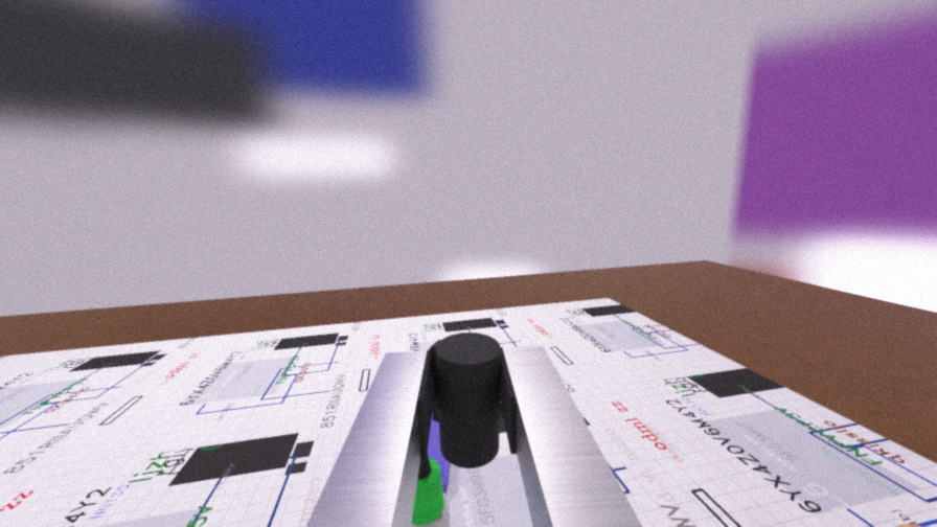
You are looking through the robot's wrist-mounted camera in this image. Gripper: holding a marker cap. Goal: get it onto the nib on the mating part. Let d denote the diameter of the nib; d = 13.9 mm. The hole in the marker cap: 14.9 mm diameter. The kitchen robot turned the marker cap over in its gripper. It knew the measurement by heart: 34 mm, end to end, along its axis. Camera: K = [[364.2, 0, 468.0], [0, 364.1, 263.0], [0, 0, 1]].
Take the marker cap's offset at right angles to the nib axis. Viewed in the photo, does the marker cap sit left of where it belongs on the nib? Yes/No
No

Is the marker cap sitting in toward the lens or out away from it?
in

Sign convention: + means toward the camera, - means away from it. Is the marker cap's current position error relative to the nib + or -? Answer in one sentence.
The error is +.

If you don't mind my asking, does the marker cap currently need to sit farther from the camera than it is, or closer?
farther

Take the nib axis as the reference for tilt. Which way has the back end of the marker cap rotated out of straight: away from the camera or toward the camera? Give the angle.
Toward the camera, 5°

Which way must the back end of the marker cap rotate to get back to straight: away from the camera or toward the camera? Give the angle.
Away from the camera, 5°

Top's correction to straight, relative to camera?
5° away from the camera.
